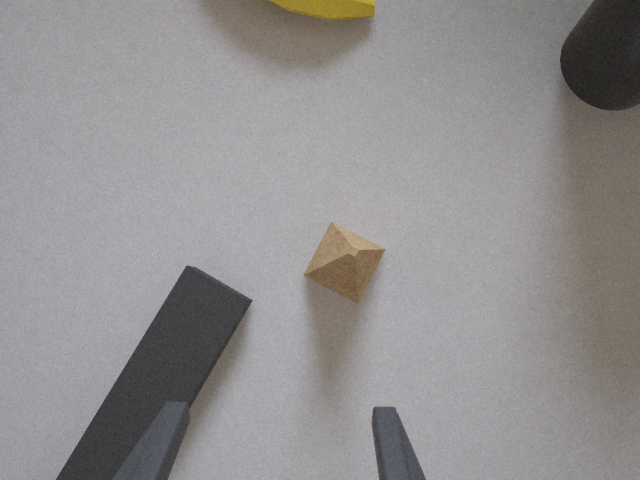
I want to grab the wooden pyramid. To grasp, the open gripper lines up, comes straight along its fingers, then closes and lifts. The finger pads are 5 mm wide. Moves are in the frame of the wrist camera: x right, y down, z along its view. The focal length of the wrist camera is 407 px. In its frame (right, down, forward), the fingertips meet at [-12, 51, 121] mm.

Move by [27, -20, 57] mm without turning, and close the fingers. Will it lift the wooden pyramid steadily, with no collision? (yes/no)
no

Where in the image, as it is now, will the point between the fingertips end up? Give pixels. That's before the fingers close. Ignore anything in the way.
[354, 312]

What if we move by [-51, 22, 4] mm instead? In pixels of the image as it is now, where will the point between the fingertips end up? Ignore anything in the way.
[115, 479]

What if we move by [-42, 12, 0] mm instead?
[137, 455]

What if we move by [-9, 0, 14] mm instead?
[256, 395]

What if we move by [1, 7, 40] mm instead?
[292, 388]

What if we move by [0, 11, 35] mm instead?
[289, 403]
